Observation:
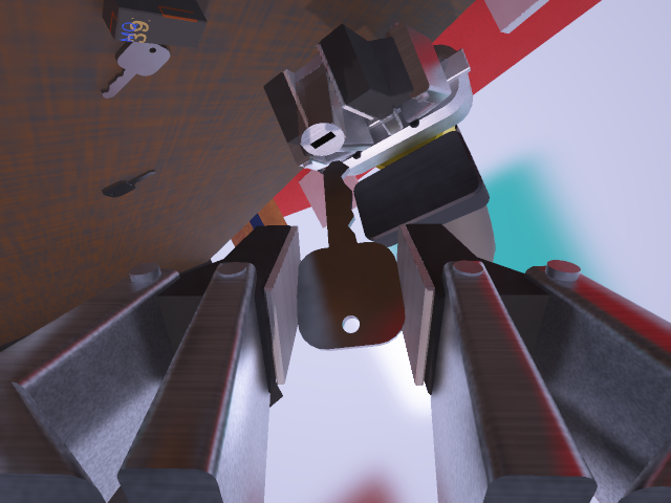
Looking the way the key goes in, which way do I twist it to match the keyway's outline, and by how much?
Counterclockwise, 24°

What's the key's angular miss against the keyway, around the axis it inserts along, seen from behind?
24 degrees clockwise

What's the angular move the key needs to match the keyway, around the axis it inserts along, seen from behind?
24 degrees counterclockwise

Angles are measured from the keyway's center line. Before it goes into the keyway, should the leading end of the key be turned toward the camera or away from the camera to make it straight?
away

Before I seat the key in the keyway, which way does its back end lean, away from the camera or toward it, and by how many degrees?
Away from the camera, by 2 degrees.

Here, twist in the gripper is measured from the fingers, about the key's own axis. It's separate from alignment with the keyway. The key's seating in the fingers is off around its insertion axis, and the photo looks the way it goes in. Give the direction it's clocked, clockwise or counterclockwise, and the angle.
counterclockwise, 8°

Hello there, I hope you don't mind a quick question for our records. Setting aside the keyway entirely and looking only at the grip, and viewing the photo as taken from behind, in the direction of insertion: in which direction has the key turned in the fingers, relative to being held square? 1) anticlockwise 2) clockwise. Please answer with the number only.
1

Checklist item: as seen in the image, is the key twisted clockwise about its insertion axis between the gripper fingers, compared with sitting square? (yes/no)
No

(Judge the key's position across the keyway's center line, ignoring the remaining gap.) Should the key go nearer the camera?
No

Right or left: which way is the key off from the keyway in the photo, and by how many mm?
Right, 3.1 mm

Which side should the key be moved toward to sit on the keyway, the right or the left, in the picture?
left

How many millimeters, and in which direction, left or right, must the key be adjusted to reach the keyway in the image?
3.1 mm, left
